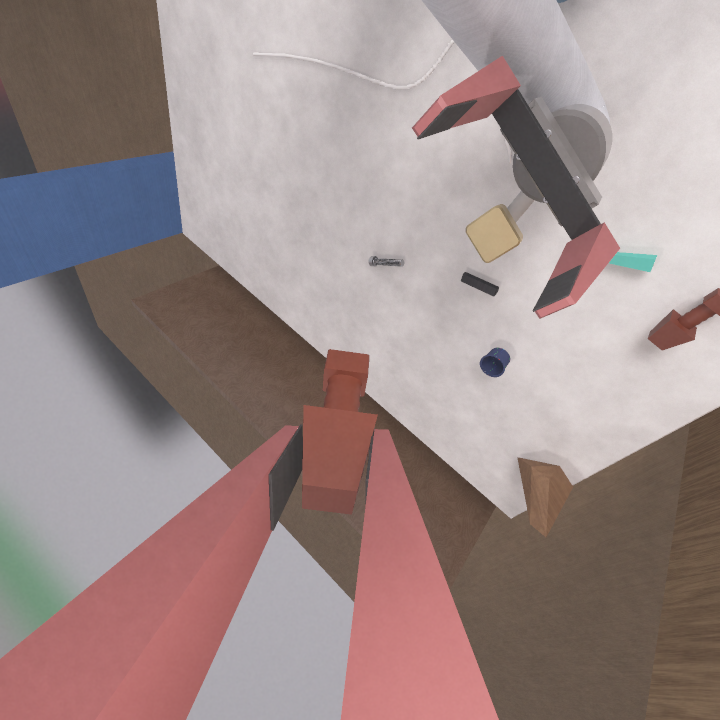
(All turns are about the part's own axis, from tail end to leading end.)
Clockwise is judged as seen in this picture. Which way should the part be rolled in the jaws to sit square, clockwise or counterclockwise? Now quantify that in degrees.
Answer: 8.5° counterclockwise

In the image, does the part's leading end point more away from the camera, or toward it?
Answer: away

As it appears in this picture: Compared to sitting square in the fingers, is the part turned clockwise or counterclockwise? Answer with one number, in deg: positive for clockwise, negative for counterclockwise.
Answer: +8.5

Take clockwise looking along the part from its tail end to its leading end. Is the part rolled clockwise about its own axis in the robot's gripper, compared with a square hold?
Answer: yes

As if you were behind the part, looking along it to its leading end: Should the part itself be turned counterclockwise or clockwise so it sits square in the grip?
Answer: counterclockwise
